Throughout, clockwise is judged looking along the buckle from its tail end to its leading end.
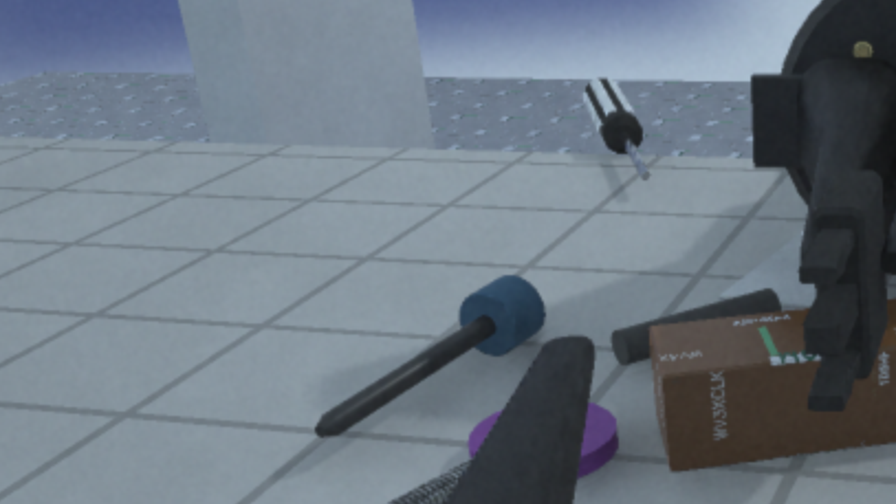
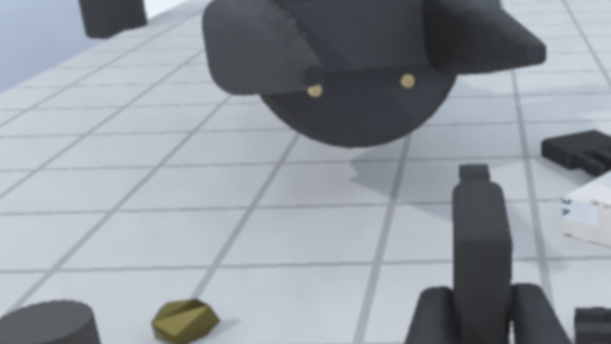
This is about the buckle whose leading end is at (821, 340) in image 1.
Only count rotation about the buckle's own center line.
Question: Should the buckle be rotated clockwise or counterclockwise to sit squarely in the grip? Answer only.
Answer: counterclockwise
